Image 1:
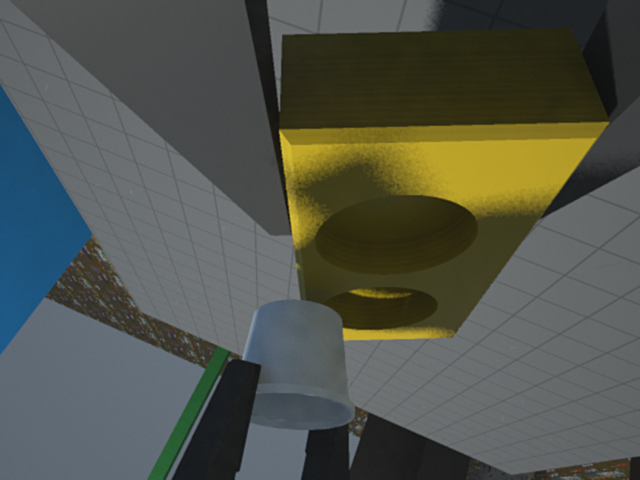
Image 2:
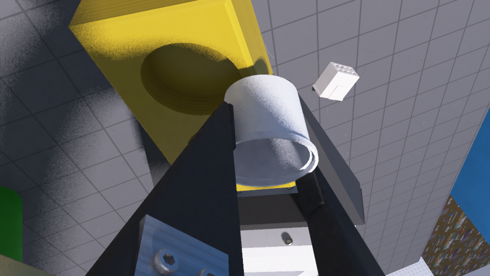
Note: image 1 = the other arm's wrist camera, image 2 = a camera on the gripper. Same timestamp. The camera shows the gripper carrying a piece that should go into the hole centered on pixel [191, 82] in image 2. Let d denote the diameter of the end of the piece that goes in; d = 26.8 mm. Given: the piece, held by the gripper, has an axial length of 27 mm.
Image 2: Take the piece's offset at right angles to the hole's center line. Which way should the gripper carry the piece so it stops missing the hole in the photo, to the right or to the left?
It should carry it to the left.

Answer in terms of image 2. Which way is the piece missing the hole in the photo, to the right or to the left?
It's missing it to the right.

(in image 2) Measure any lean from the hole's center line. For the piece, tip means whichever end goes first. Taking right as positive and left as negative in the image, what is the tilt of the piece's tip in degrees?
-6°

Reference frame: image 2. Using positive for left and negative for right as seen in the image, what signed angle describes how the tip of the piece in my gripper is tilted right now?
6°

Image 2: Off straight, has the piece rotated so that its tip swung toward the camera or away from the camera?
Toward the camera

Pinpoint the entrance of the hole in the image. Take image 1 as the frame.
(377, 310)

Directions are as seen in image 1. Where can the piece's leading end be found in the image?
(297, 320)

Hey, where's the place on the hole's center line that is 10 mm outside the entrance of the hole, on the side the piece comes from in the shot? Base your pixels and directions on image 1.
(379, 341)

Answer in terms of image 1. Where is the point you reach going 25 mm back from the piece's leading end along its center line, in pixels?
(290, 404)

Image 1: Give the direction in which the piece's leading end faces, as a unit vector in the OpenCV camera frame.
[0.05, -0.81, 0.58]

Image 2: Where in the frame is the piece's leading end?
(261, 98)

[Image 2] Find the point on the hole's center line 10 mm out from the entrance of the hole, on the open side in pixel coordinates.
(187, 102)

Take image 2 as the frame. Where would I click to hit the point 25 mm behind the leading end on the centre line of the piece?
(264, 158)

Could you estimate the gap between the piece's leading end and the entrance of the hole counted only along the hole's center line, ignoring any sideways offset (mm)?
6 mm

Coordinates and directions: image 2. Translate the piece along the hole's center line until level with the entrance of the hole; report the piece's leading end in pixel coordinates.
(261, 87)

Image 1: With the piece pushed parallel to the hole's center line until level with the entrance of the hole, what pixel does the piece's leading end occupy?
(298, 303)
